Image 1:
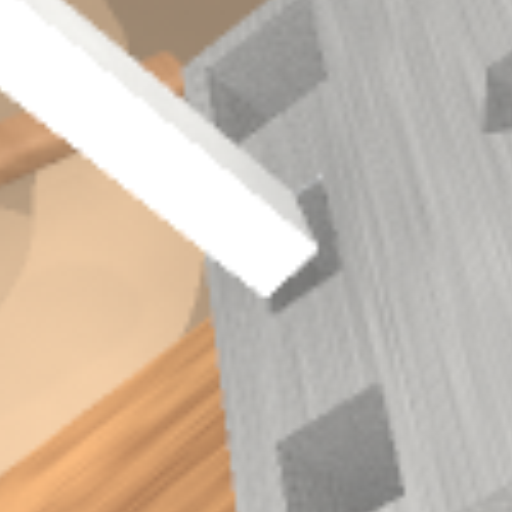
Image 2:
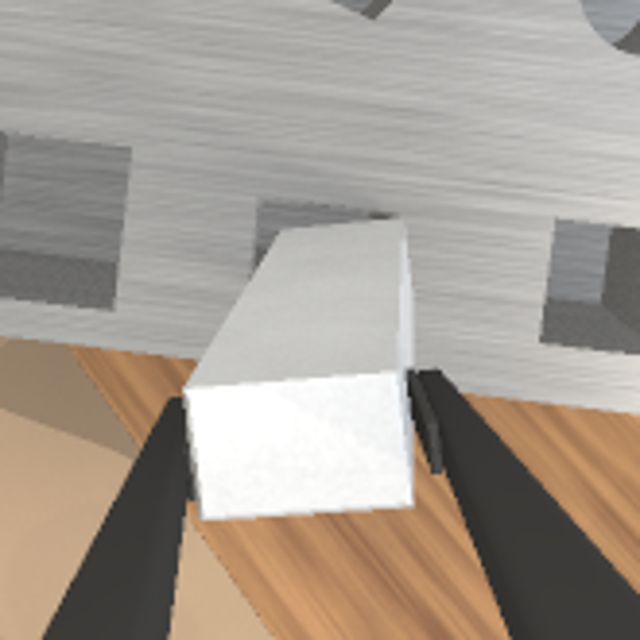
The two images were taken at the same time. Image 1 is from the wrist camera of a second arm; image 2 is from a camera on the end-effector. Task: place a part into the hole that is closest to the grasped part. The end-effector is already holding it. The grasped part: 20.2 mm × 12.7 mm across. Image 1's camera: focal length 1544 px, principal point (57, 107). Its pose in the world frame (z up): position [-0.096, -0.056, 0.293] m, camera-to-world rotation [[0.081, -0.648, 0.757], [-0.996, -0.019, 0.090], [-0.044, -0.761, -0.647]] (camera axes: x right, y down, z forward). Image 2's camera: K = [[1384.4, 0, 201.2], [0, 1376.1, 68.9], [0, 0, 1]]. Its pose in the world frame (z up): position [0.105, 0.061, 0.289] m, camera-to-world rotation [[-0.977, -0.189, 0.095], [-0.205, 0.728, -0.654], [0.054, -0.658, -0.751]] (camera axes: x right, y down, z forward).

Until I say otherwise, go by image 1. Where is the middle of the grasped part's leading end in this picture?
(280, 245)
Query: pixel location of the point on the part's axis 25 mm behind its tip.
(181, 164)
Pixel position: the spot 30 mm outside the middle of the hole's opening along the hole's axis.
(180, 160)
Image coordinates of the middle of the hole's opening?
(295, 244)
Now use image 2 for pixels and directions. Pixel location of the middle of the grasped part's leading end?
(346, 260)
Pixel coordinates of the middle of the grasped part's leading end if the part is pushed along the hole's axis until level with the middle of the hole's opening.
(344, 255)
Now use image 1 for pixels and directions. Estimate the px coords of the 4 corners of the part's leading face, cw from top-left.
(246, 239), (292, 197), (318, 251), (269, 295)
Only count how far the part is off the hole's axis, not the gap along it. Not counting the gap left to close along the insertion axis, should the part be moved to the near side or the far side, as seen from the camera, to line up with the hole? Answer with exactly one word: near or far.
far
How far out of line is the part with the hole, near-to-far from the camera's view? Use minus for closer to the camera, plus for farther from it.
-3 mm
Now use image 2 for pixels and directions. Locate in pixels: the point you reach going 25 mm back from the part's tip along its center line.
(339, 290)
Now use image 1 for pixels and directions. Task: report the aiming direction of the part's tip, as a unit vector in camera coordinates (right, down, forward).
[0.73, 0.58, 0.36]
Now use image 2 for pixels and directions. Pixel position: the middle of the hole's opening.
(323, 254)
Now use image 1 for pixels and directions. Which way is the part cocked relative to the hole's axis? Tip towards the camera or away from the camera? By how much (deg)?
6° towards
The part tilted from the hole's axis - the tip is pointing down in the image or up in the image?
down
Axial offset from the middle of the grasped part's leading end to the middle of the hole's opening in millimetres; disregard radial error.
5 mm
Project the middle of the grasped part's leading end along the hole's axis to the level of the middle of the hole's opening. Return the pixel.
(298, 258)
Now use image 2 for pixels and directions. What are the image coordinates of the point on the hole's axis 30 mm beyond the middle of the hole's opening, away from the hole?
(334, 289)
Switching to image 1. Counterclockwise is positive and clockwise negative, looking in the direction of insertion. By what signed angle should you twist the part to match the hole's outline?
-14°
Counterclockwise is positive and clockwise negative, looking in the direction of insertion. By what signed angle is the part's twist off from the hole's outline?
+14°
